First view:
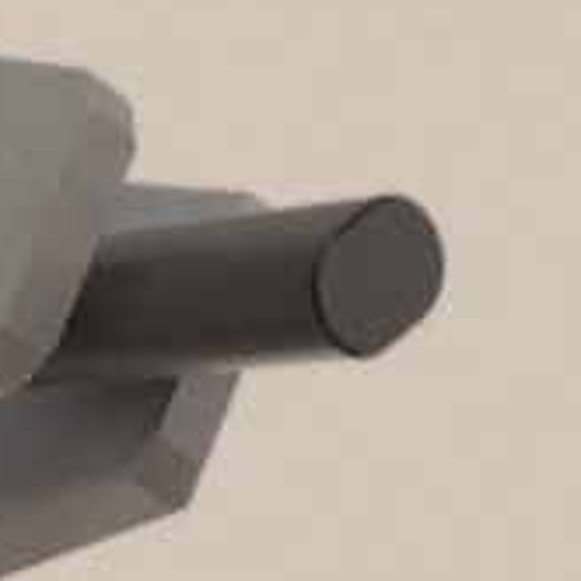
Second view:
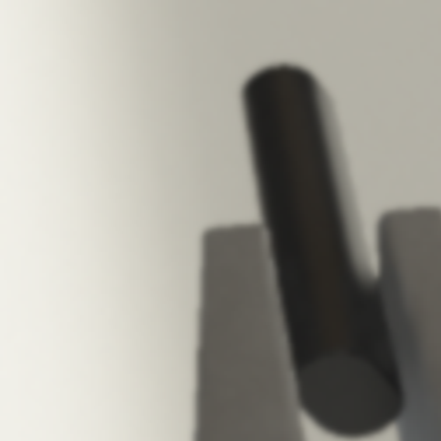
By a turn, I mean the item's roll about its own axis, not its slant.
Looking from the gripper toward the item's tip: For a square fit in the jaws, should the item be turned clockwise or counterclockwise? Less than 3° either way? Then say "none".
Clockwise
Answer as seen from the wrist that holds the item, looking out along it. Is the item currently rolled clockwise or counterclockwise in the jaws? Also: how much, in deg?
Counterclockwise, 28°
